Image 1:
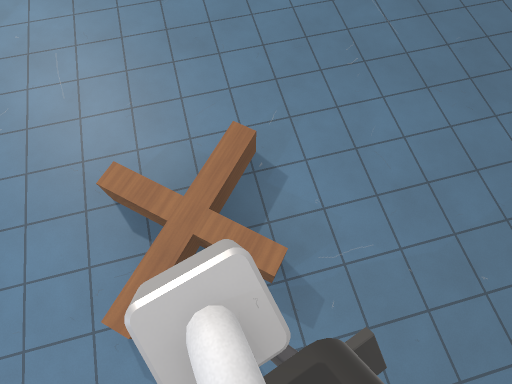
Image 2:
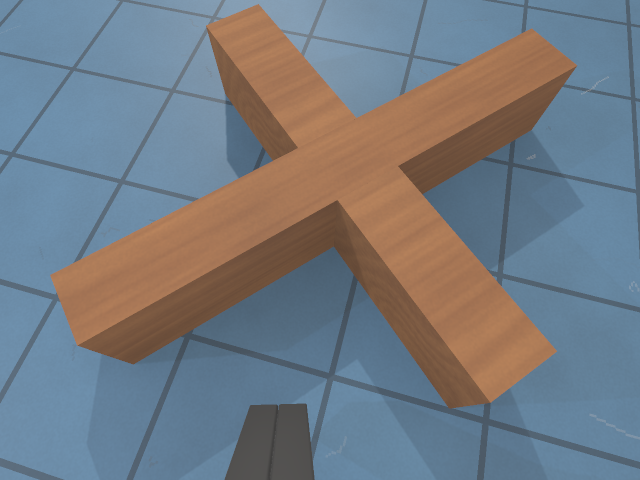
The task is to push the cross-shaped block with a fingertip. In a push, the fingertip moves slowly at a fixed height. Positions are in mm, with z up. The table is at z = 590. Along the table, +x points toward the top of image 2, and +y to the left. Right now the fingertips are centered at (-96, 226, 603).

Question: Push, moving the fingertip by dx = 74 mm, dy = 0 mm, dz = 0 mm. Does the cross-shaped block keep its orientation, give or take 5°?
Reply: No

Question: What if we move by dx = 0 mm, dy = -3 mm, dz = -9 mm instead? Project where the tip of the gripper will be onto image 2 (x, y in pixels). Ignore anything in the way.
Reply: (291, 422)

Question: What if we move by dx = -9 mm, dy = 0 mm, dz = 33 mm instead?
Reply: (256, 479)

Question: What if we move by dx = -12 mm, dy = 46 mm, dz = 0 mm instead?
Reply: (82, 478)

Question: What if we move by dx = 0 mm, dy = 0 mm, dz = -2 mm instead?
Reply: (280, 422)

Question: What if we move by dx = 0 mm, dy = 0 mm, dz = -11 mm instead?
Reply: (282, 423)

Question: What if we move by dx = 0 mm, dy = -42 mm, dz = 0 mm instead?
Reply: (447, 422)
